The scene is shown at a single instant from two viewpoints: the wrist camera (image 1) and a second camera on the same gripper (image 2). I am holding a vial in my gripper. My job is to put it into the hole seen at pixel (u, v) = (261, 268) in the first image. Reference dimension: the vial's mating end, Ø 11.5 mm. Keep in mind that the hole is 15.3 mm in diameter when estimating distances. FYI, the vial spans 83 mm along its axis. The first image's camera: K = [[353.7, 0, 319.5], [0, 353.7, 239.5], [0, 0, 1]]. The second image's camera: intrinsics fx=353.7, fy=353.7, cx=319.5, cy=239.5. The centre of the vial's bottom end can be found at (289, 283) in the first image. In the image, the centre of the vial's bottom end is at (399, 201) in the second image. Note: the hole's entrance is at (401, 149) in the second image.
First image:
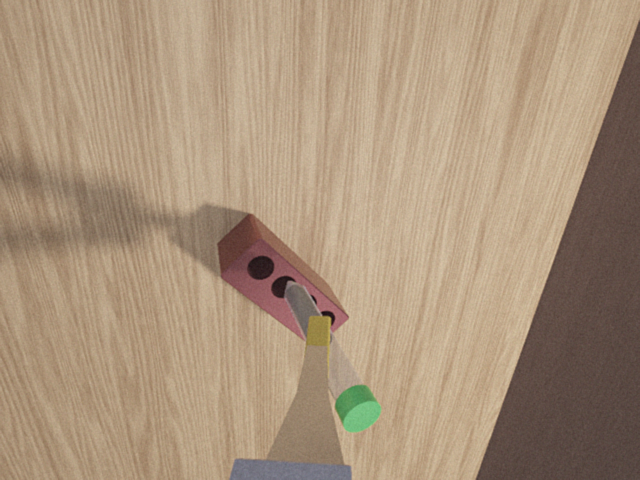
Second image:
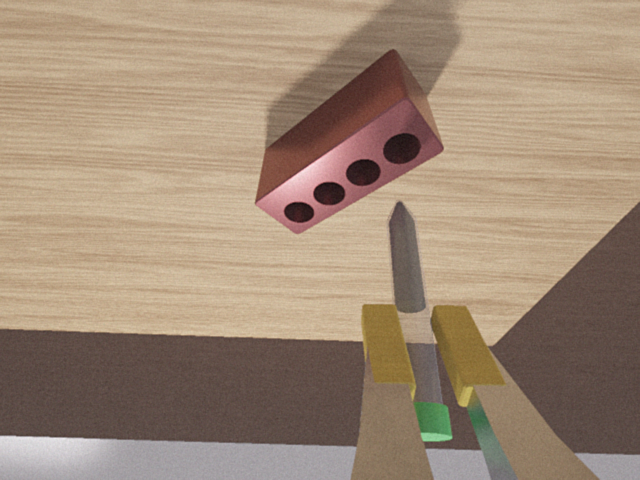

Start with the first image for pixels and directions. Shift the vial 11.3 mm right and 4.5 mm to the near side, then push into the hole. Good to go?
No. That move goes the wrong way. Tilt the vial's tail end 3° left and 3° to the near side, pivoting on its leading end. Move the vial 11.3 mm left and 4.5 mm to the near side. Then slide it straight in.

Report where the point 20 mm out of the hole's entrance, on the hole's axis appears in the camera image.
(267, 286)

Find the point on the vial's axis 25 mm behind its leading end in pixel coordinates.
(305, 311)

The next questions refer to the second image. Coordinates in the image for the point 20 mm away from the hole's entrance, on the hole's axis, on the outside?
(408, 181)

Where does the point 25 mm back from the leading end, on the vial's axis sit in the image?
(404, 253)

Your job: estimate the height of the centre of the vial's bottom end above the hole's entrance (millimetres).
18.2

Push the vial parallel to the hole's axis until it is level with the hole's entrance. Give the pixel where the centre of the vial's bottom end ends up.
(394, 172)

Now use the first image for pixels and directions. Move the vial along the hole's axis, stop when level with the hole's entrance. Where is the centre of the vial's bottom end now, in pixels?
(282, 267)
